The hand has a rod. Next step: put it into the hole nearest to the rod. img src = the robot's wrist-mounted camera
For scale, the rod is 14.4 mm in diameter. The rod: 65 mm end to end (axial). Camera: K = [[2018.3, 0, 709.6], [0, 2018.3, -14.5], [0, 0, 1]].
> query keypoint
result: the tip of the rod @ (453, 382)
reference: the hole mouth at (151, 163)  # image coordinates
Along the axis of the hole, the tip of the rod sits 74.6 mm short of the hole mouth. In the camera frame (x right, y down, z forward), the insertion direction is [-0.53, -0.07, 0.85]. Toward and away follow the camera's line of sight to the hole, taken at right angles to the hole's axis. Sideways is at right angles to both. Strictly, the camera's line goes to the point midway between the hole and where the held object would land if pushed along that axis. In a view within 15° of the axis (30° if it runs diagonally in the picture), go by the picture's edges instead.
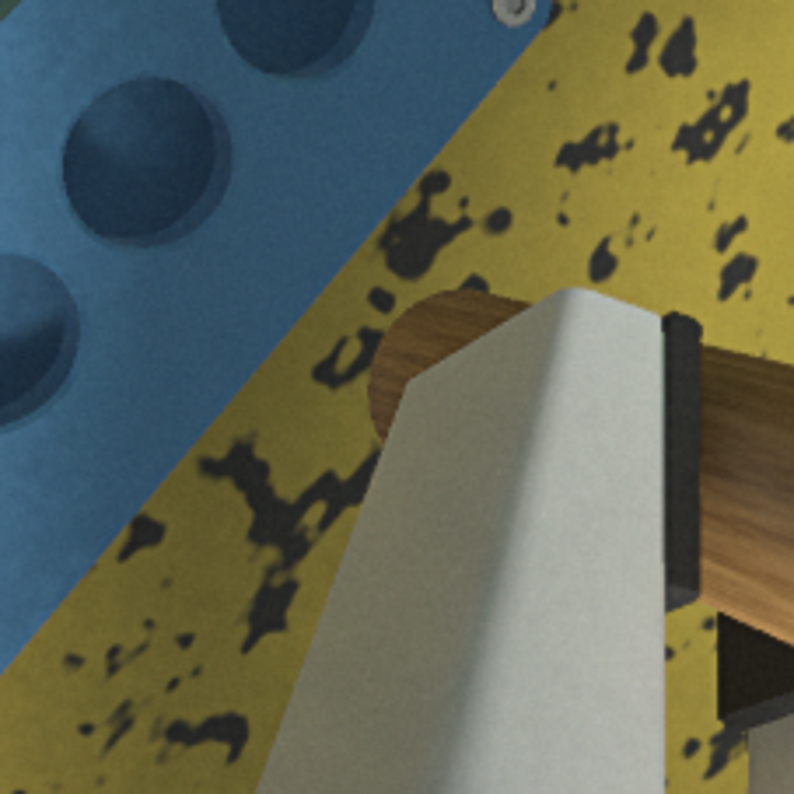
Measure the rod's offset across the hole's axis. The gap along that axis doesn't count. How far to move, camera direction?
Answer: 4.2 mm toward the camera.

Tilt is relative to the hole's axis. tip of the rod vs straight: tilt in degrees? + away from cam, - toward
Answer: +4°

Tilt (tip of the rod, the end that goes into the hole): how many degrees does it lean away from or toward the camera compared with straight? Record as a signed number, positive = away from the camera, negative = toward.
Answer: 4°

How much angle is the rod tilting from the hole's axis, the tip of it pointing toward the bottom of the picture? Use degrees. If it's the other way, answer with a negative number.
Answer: 4
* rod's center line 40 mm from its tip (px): (719, 473)
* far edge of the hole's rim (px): (223, 202)
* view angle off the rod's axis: 25 degrees
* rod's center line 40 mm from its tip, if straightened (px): (734, 540)
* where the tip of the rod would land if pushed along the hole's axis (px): (163, 219)
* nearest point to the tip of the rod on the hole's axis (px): (439, 305)
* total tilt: 6 degrees
